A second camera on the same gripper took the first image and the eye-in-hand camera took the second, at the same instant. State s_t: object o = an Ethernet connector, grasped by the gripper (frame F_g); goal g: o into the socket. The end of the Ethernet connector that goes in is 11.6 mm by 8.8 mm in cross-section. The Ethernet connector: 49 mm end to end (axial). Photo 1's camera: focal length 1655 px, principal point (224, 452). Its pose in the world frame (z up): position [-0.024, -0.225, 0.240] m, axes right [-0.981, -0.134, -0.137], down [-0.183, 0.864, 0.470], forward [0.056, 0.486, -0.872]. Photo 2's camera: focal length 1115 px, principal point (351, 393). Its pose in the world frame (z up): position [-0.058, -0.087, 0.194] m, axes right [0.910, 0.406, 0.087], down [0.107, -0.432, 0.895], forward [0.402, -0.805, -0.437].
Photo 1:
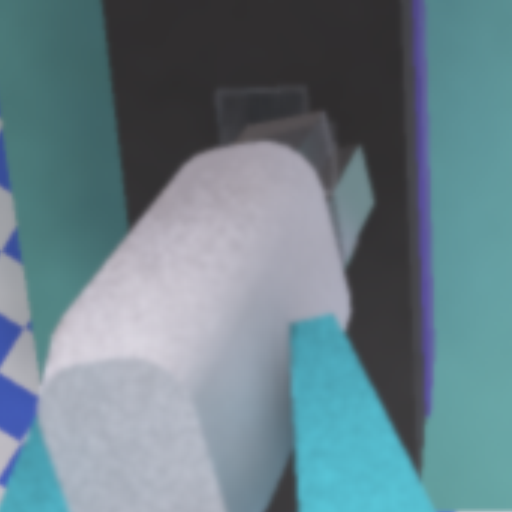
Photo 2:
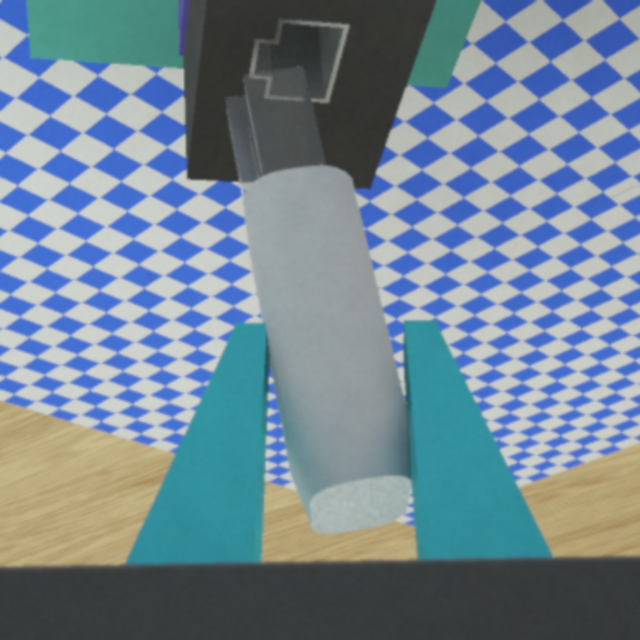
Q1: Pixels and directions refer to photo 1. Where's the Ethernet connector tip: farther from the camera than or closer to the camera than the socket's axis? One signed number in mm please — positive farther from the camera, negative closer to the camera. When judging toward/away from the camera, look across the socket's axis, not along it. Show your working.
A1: Photo 1: tip at (303, 184), socket at (266, 160)
Photo 2: tip at (275, 104), socket at (305, 62)
Let g be the gap along the axis, d the offset away from photo 1's camera, and s the offset to the right in photo 1
s ≈ 3.6 mm
In photo 1 it looks 0.7 mm out along the axis: 0.33 g + 0.94 d - 0.04 s = 0.7
In photo 2 it looks 4.2 mm out along the axis: 0.74 g - 0.56 d - 0.38 s = 4.2
Solving: g = 6.5 mm, d = -1.4 mm
Final answer: -1.4
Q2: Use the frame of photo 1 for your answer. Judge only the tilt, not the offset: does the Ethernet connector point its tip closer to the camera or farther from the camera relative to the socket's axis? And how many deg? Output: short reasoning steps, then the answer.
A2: If it were straight, the Ethernet connector would be seen about 20° from end-on
It's seen about 23° from end-on
Its back end leans 23 - 20 = 3° farther from the camera, so its tip points closer to the camera
Final answer: 3° closer
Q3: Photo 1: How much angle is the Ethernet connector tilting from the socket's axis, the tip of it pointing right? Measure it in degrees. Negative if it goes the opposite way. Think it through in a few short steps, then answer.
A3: Tip at (303, 184)
30 mm back along its center line: (213, 334)
If it were straight, that would be at (260, 331)
The difference has a component of 43.6 px left
At about 14.87 px/mm, that's 43.6 / 14.87 = 2.9 mm
Its back end leans asin(2.9 / 30) = 6° that way, so its tip points right
Final answer: +6
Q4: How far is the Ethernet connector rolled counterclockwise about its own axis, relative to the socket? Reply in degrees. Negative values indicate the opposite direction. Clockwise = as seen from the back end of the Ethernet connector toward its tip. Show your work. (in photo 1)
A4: Across its tip, its midline runs from (253, 193) to (354, 174)
Matched to the socket, that would run from (251, 184) to (355, 184)
So it's rolled about 11° counterclockwise
Final answer: +11
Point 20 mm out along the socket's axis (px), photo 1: (236, 244)
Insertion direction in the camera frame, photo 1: [0.14, -0.47, 0.87]
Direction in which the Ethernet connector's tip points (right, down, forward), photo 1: [0.24, -0.47, 0.85]
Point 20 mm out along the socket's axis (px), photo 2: (317, 203)
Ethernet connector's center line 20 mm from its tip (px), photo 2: (306, 251)
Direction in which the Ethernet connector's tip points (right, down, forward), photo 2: [-0.19, -0.89, 0.42]
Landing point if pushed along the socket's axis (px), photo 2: (272, 60)
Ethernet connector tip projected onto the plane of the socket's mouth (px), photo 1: (310, 159)
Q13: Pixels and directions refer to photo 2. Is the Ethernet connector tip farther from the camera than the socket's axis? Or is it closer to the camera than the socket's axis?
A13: Closer
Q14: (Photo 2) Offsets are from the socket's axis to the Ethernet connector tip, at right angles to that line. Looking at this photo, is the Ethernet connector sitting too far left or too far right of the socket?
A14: It's sitting too far left.
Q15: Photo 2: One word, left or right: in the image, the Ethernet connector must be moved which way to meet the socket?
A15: right
